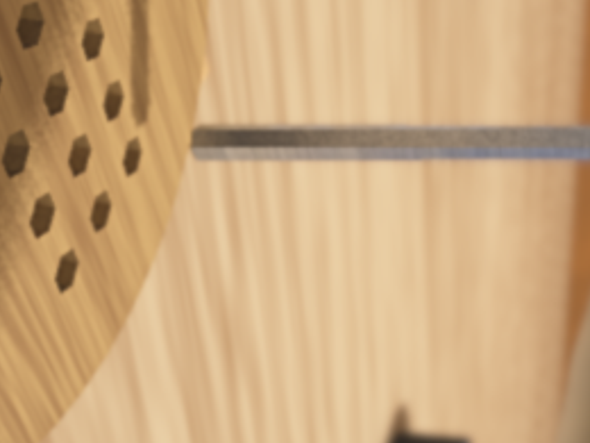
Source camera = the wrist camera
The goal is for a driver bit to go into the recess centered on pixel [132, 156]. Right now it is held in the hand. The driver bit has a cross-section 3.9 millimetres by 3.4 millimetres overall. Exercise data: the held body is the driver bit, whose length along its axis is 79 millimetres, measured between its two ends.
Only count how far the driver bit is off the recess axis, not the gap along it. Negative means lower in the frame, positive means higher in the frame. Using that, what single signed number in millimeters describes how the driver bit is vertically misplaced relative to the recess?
+2.1 mm
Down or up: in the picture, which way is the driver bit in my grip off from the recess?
up
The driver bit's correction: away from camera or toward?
Toward the camera.
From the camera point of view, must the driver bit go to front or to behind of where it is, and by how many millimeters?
To front, 1.7 mm
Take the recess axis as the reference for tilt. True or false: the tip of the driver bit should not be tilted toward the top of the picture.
False
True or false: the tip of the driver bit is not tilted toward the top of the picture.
True
